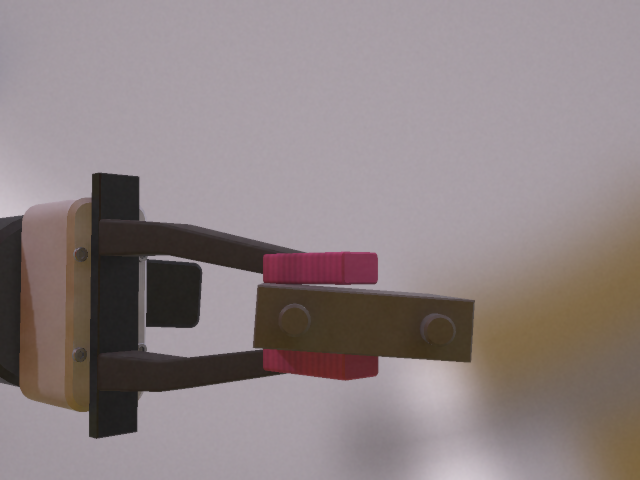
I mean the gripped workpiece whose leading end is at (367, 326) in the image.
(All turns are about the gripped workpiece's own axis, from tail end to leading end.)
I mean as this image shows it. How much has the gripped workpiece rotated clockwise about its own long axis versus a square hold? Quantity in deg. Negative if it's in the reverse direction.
4.3
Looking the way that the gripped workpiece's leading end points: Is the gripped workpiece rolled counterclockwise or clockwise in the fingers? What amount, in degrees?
4.3° counterclockwise
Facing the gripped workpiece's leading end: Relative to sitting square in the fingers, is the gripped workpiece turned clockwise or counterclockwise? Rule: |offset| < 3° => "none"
Clockwise
